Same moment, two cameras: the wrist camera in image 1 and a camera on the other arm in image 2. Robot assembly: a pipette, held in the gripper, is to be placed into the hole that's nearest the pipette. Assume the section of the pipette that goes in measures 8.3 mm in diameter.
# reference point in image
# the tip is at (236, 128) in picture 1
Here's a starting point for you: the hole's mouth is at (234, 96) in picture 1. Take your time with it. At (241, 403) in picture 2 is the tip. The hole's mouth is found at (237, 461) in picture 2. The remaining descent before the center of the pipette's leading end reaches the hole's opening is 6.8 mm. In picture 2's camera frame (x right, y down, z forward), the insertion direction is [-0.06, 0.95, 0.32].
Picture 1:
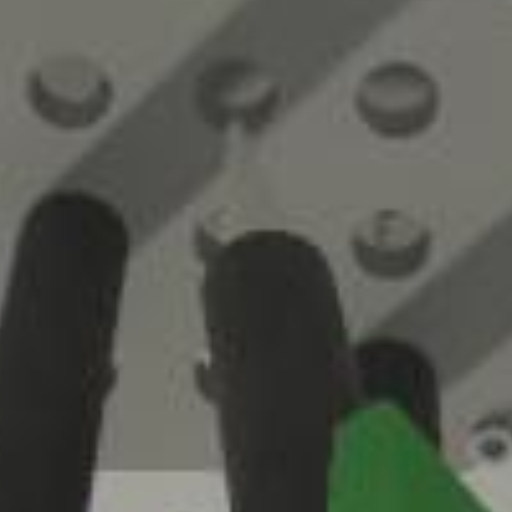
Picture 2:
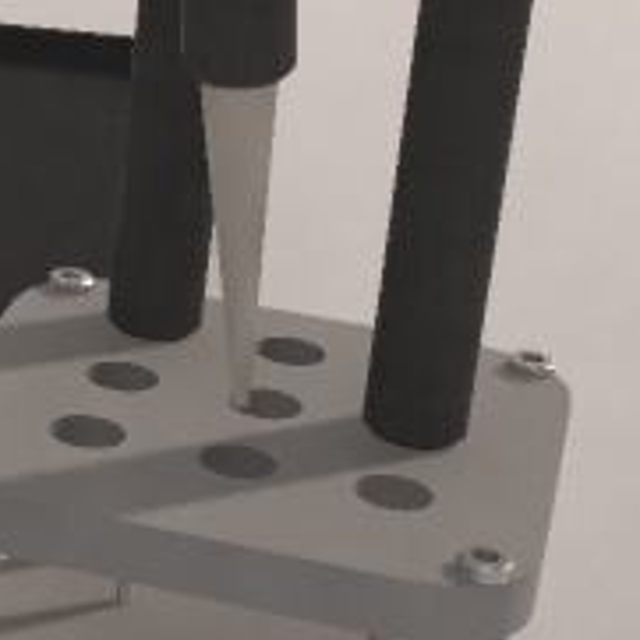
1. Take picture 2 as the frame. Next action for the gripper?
Tilt the pipette's back end 6.5° to the right and 3.7° further from the camera, pivoting on its tip. Move the pipette 0.5 mm nearer to the camera. Then push it straight in.

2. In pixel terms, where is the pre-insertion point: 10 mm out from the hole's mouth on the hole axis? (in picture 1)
(231, 137)

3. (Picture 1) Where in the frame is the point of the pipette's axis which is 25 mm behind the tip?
(254, 224)

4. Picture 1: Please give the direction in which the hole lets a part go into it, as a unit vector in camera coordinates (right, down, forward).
[-0.03, -0.53, 0.85]

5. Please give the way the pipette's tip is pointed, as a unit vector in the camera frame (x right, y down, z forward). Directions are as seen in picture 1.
[-0.13, -0.46, 0.88]

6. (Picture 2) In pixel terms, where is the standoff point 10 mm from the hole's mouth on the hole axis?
(247, 379)

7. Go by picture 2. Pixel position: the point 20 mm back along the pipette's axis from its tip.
(240, 239)

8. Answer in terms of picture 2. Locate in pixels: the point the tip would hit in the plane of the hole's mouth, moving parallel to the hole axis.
(234, 459)

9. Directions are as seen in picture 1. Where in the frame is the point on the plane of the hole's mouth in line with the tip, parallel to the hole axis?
(238, 100)

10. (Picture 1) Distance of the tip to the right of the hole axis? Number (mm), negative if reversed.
+0.4
